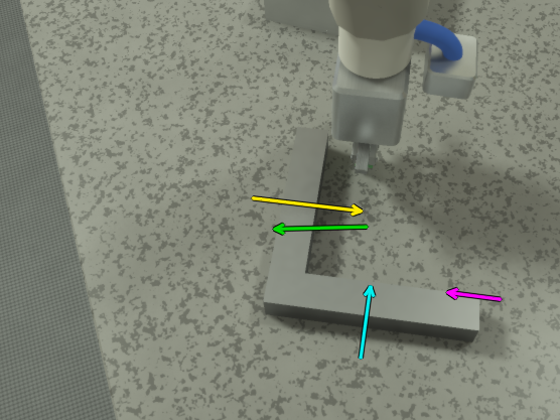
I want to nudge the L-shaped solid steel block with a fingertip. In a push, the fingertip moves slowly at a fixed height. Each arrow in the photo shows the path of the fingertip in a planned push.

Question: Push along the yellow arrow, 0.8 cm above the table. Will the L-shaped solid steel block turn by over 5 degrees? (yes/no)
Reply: yes
